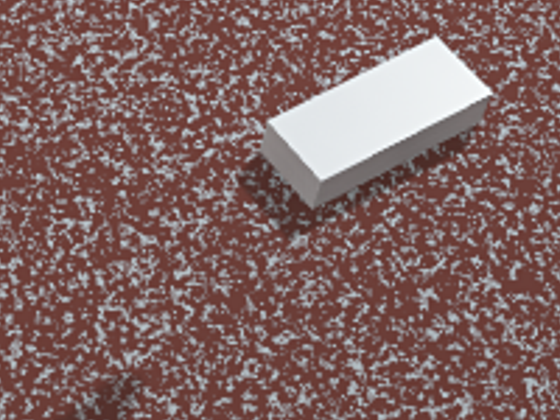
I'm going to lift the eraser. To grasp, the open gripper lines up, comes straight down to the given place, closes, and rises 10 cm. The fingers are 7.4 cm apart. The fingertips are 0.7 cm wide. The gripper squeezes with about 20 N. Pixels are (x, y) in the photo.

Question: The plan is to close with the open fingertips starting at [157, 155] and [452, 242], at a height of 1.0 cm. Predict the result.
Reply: The fingers miss it, and close on air.
